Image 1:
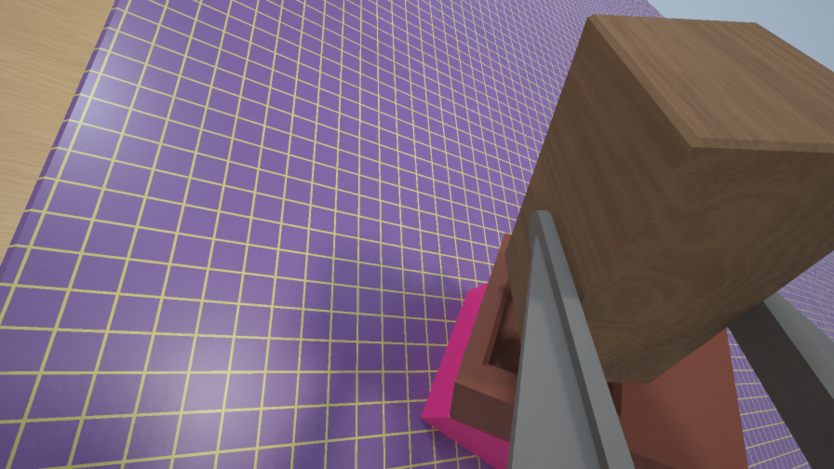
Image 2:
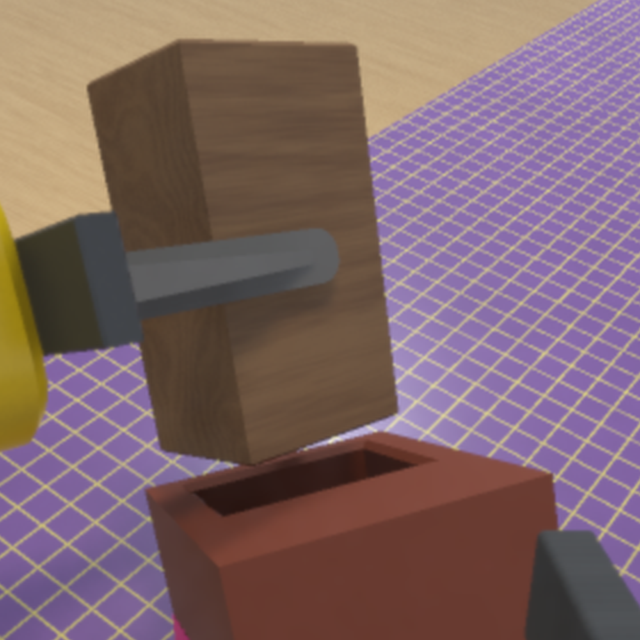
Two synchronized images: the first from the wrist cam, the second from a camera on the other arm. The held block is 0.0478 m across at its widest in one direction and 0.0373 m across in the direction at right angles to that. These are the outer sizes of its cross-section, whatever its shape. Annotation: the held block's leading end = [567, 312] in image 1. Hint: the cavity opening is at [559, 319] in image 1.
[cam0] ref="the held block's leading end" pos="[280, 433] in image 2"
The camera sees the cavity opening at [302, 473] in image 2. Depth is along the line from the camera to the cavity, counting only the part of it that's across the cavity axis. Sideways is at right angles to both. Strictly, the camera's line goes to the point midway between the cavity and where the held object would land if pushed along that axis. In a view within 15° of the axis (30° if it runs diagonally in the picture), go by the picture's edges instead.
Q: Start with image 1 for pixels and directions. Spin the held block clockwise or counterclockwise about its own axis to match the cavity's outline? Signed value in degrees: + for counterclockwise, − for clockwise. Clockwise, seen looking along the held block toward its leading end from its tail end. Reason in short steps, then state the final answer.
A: Across its leading end, its midline runs from [516, 310] to [618, 314]
Matched to the cavity, that would run from [516, 294] to [621, 331]
So it's rolled about 21° counterclockwise
Answer: -21
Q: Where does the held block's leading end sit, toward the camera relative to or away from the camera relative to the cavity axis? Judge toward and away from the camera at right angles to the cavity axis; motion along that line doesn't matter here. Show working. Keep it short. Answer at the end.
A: Image 1: leading end at [567, 312], cavity at [559, 319]
Image 2: leading end at [280, 433], cavity at [302, 473]
Let g be the gap along the axis, d the offset away from image 1's camera, and s the offset to the right in image 1
s ≈ 1.1 mm
In image 1 it looks 3.4 mm out along the axis: 0.57 g + 0.82 d - 0.01 s = 3.4
In image 2 it looks 10.7 mm out along the axis: 0.98 g + 0.01 d - 0.22 s = 10.7
Solving: g = 11.2 mm, d = -3.6 mm
Answer: Toward
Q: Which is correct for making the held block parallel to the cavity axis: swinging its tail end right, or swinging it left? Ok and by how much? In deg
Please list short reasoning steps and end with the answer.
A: Leading end at [567, 312]
50 mm back along its center line: [637, 208]
If it were straight, that would be at [624, 207]
The difference has a component of 12.3 px right
At about 4.54 px/mm, that's 12.3 / 4.54 = 2.7 mm
Its tail end leans asin(2.7 / 50) = 3° that way, so its leading end points left
Answer: Left, 3 degrees
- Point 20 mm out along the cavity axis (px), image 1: [575, 289]
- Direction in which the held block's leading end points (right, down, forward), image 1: [-0.04, 0.66, 0.75]
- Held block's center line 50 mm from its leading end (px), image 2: [247, 226]
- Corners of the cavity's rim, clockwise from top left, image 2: [189, 484], [362, 441], [427, 460], [227, 513]
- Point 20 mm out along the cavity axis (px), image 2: [288, 396]
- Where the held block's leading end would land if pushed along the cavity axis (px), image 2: [288, 477]
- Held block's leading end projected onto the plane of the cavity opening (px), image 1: [558, 328]
